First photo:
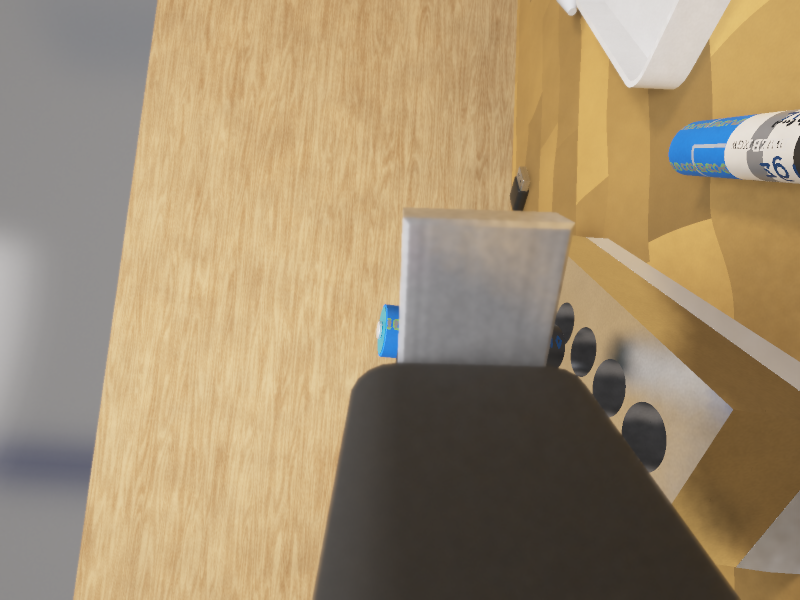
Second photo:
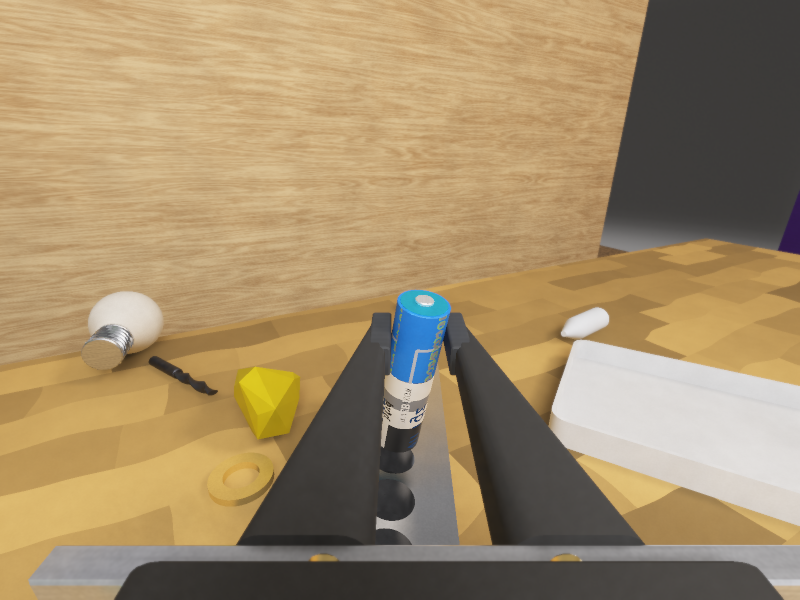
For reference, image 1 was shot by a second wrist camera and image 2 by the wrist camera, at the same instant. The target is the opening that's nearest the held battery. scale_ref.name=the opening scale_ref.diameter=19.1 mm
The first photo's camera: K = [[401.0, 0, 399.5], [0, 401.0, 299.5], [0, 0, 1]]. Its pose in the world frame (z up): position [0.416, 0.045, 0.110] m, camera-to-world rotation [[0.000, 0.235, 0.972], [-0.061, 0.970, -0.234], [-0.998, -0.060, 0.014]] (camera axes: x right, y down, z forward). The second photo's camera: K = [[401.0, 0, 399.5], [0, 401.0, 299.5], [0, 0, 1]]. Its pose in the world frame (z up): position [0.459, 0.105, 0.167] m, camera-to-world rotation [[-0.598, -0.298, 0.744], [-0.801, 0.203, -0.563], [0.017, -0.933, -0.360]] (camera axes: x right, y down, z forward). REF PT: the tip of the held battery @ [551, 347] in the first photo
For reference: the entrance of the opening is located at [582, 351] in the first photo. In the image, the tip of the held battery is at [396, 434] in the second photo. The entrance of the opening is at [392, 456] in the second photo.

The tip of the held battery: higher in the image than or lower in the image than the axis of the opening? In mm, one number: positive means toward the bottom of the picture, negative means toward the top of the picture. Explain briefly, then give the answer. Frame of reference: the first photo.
Tip at [551, 347], opening at [582, 351]
Gap along the axis ≈ 12.6 mm
Pushed straight in, it lands at [583, 353]
Its miss has a component of 1.2 px toward the bottom of the picture
Scale that way ≈ 2.64 px/mm
Offset = 1.2 / 2.64 = 0.5 mm
=> 0.5
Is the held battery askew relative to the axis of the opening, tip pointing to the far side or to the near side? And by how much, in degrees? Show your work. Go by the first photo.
If it were straight, the held battery would be seen about 67° from end-on
It's seen about 58° from end-on
Its rear end leans 67 - 58 = 9° to the near side, so its tip points to the far side
=> 9 deg to the far side
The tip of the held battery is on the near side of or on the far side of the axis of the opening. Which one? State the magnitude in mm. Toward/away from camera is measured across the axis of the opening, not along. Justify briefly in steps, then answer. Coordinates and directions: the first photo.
The first photo: tip at [551, 347], opening at [582, 351]
The second photo: tip at [396, 434], opening at [392, 456]
Let g be the gap along the axis, d the offset away from the first photo's camera, and s the offset downward in the first photo
s ≈ 0.4 mm
In the first photo it looks 10.8 mm out along the axis: 0.89 g + 0.46 d = 10.8
In the second photo it looks 0.2 mm across the axis (right is positive): -0.53 d - 0.85 s = 0.2
Solving: g = 12.7 mm, d = -1.0 mm
=> 1.0 mm to the near side
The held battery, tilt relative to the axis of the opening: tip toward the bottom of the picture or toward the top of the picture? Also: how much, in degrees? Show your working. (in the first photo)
Tip at [551, 347]
50 mm back along its center line: [423, 334]
If it were straight, that would be at [420, 326]
The difference has a component of 7.2 px toward the bottom of the picture
At about 2.76 px/mm, that's 7.2 / 2.76 = 2.6 mm
Its rear end leans asin(2.6 / 50) = 3° that way, so its tip points toward the top of the picture
=> 3 deg up
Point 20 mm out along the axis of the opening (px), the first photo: [531, 343]
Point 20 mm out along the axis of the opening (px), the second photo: [398, 418]
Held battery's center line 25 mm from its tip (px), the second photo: [405, 390]
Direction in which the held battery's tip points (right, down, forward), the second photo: [-0.15, 0.85, 0.50]
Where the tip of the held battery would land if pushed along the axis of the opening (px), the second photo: [392, 458]
